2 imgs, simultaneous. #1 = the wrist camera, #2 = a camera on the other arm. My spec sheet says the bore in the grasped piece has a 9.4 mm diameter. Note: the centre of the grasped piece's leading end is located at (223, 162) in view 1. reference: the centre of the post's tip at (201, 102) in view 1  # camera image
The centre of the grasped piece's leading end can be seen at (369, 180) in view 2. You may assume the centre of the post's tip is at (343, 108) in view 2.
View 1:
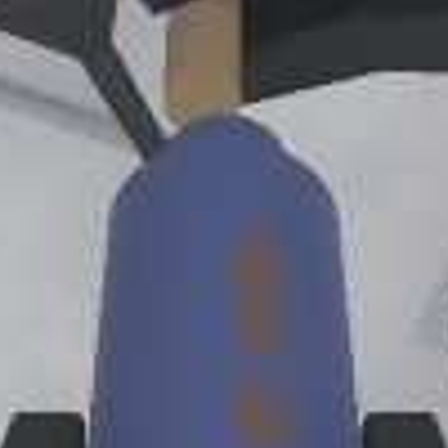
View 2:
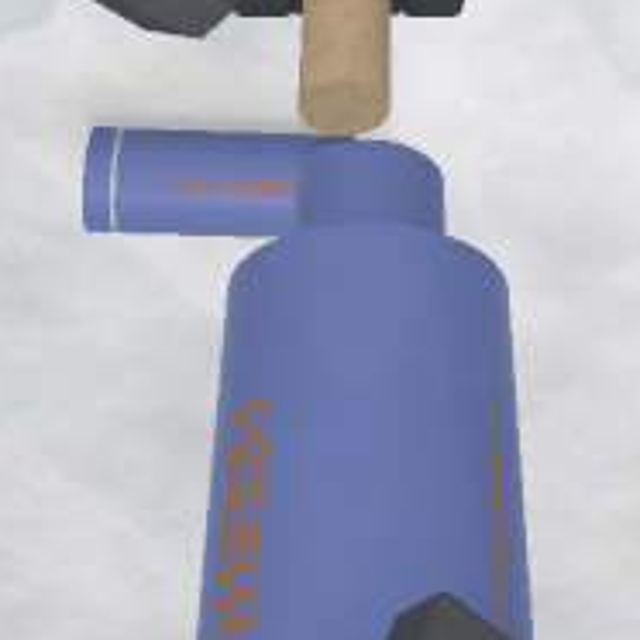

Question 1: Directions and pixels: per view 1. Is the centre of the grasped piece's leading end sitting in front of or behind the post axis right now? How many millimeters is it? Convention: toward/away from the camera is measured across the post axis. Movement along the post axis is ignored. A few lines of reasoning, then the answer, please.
View 1: leading end at (223, 162), post at (201, 102)
View 2: leading end at (369, 180), post at (343, 108)
Let g be the gap along the axis, d the offset away from view 1's camera, and s the offset to the right in view 1
s ≈ 2.5 mm
In view 1 it looks 6.3 mm out along the axis: 0.57 g + 0.82 d - 0.01 s = 6.3
In view 2 it looks 2.4 mm across the axis (right is positive): 0.89 d + 0.45 s = 2.4
Solving: g = 9.0 mm, d = 1.4 mm
Final answer: behind, 1.4 mm
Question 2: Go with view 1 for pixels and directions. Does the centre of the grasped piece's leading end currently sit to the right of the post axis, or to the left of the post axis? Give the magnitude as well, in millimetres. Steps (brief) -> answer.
Leading end at (223, 162), post at (201, 102)
Gap along the axis ≈ 8.9 mm
Pushed straight on, it lands at (223, 113)
Its miss has a component of 22.4 px to the right
Scale that way ≈ 9.03 px/mm
Offset = 22.4 / 9.03 = 2.5 mm
Final answer: right, 2.5 mm
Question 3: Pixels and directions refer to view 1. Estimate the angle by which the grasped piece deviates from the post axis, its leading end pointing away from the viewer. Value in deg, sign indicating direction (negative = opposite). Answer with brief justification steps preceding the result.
If it were straight, the grasped piece would be seen about 37° from end-on
It's seen about 37° from end-on
Its rear end leans 37 - 37 = 0°
Final answer: 0
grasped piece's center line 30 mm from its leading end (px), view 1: (223, 364)
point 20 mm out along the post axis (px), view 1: (199, 217)
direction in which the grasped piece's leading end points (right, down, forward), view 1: [0.00, -0.57, 0.82]
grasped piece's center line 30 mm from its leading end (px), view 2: (366, 527)
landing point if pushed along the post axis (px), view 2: (369, 99)
